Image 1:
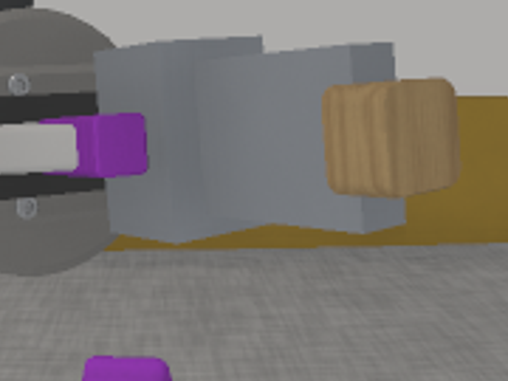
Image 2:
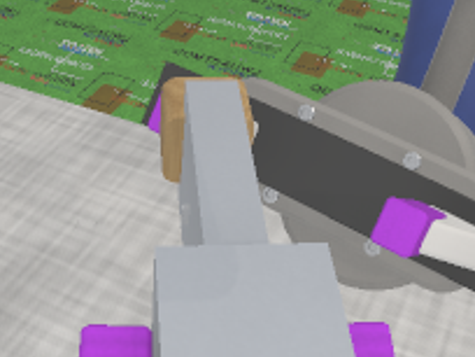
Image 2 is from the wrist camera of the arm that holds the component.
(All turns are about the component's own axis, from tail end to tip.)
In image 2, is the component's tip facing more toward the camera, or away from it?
away
